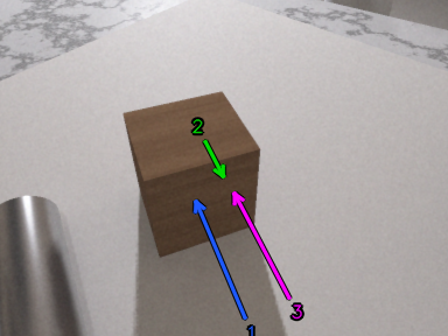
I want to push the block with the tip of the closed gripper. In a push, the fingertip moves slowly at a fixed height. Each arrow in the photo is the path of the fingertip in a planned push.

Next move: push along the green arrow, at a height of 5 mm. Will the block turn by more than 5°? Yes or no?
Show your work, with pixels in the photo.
The push goes from [205, 141] to [223, 176].
In the photo, it goes mostly down.
The center of mass is at [191, 172]. Projected to the push's height, it's at [194, 200].
The push's line passes right of the center of mass.
Pushing down, right of the center of mass, turns it clockwise.
Answer: Yes
